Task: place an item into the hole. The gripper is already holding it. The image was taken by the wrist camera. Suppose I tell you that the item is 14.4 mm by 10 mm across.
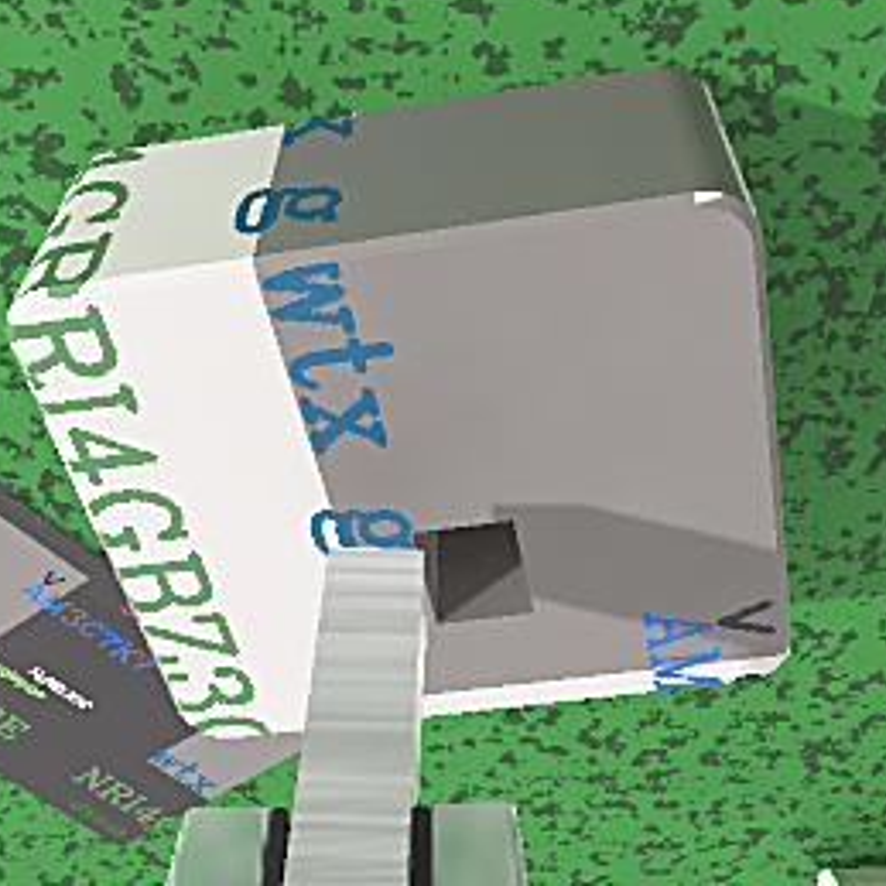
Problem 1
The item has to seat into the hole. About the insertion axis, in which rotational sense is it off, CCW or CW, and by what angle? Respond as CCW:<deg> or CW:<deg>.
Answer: CW:10
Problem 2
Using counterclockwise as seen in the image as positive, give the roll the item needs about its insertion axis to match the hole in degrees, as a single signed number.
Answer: 10
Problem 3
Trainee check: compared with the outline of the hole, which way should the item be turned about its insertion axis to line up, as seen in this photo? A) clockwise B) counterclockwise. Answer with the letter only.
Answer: B
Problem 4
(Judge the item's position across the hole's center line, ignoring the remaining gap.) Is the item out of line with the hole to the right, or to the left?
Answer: left
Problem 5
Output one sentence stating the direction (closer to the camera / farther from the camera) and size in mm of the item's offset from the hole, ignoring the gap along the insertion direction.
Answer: The item is 10 mm closer to the camera.
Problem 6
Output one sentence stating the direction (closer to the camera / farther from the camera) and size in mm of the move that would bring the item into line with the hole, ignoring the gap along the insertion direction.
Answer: Move it 10 mm farther from the camera.
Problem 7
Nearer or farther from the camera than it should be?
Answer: nearer
